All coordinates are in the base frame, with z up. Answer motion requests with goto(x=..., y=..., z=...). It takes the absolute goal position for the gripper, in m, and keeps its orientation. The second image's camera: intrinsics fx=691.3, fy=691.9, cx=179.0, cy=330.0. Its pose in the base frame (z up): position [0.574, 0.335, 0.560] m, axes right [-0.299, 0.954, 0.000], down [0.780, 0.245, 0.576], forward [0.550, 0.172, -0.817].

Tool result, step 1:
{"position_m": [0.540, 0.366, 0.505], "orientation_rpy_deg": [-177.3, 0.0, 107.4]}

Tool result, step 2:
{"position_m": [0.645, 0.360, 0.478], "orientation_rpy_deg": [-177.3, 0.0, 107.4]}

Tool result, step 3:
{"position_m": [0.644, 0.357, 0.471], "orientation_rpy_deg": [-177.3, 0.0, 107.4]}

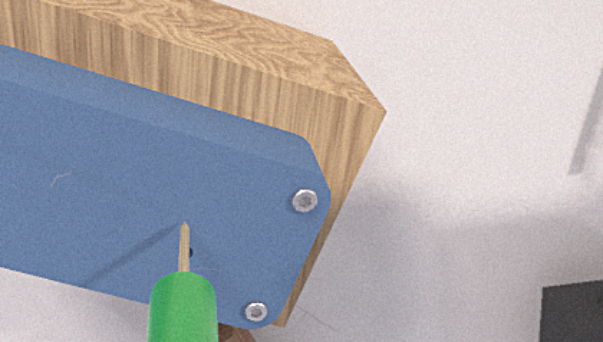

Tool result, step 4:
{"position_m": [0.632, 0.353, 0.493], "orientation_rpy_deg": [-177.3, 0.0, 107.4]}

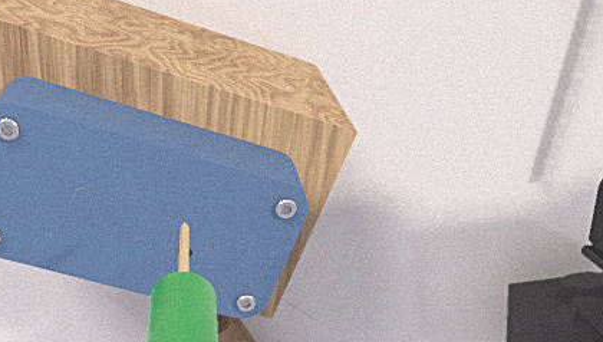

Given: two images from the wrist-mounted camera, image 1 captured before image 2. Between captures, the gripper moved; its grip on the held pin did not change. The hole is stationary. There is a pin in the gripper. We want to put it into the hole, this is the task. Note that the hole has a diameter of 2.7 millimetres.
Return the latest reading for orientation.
[-177.3, 0.0, 107.4]
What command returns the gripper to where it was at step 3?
goto(x=0.644, y=0.357, z=0.471)
